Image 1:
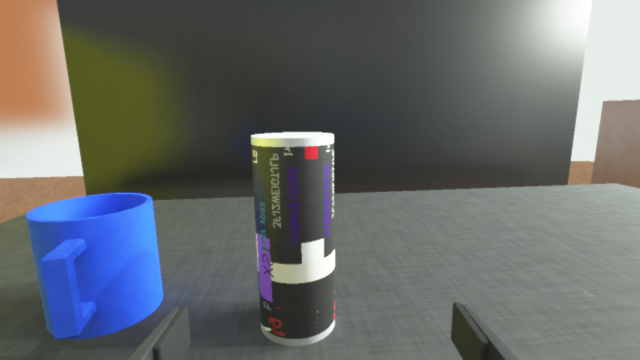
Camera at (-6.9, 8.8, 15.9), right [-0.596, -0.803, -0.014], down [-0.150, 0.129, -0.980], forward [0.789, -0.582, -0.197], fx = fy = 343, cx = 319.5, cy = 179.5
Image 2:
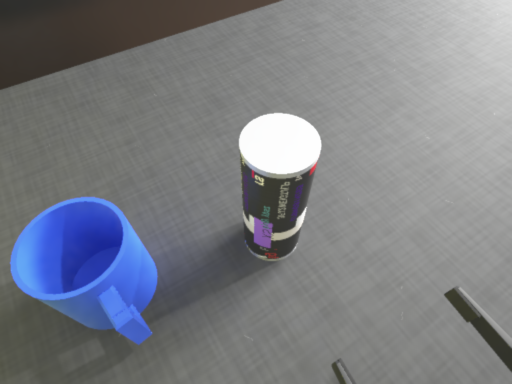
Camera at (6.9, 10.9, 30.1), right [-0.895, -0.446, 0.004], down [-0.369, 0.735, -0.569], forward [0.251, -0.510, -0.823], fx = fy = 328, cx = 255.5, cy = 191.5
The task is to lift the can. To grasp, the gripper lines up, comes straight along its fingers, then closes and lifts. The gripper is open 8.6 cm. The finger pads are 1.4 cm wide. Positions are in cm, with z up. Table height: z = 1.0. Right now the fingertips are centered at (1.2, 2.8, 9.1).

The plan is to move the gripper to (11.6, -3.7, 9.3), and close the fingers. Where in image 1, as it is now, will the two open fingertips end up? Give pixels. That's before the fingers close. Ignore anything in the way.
(242, 211) and (369, 209)

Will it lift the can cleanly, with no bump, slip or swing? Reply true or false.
true
